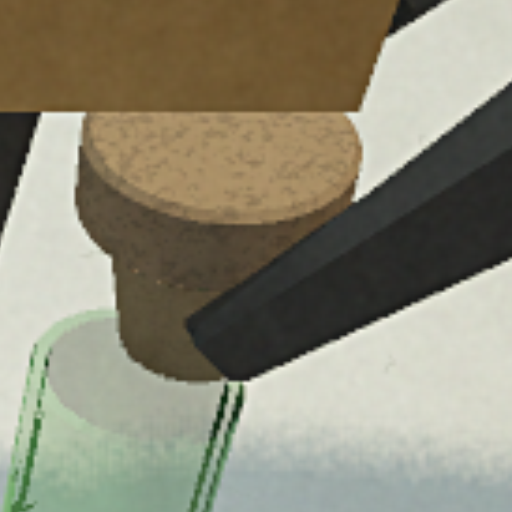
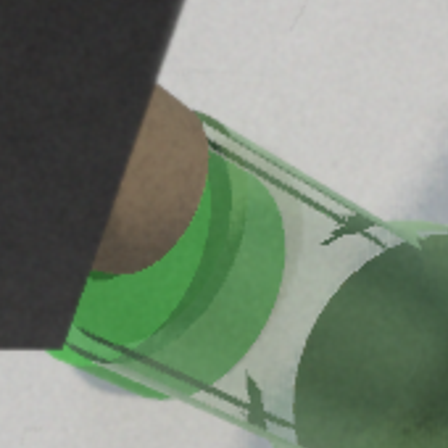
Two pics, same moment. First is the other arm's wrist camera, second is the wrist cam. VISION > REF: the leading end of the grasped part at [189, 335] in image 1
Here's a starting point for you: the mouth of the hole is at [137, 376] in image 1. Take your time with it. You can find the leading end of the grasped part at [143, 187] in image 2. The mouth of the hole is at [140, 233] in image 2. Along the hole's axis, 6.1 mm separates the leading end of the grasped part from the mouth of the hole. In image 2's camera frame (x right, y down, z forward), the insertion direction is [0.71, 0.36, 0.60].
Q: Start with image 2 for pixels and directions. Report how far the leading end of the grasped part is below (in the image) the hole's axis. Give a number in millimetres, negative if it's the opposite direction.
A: -4.1
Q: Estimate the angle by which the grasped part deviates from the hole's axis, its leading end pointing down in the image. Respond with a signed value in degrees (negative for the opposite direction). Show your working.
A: Leading end at [143, 187]
10 mm back along its center line: [64, 152]
If it were straight, that would be at [71, 147]
The difference has a component of 6.9 px down in the image
At about 10.82 px/mm, that's 6.9 / 10.82 = 0.6 mm
Its back end leans asin(0.6 / 10) = 3° that way, so its leading end points up in the image
So: -3
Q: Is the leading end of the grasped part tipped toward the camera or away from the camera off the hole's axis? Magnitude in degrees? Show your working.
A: If it were straight, the grasped part would be seen about 49° from end-on
It's seen about 53° from end-on
Its back end leans 53 - 49 = 4° away from the camera, so its leading end points toward the camera
So: 4° toward
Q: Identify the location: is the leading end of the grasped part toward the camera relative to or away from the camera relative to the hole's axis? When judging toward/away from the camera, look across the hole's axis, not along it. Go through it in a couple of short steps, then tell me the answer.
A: Image 2: leading end at [143, 187], hole at [140, 233]
Image 1: leading end at [189, 335], hole at [137, 376]
Let g be the gap along the axis, d the offset away from image 2's camera, and s the offset downward in image 2
s ≈ -4.1 mm
In image 2 it looks 1.9 mm out along the axis: 0.75 g + 0.66 d + 0.01 s = 1.9
In image 1 it looks 5.1 mm across the axis (right is positive): -0.95 d - 0.31 s = 5.1
Solving: g = 6.1 mm, d = -4.0 mm
So: toward
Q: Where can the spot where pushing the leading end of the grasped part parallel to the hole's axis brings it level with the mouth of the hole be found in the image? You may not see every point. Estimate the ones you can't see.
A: [184, 209]
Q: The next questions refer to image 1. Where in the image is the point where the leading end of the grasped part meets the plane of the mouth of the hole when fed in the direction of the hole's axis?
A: [180, 372]
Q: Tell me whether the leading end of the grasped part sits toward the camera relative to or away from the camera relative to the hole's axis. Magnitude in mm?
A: 2.7 mm away
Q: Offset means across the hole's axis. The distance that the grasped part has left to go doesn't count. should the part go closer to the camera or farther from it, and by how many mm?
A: closer to the camera, 2.7 mm
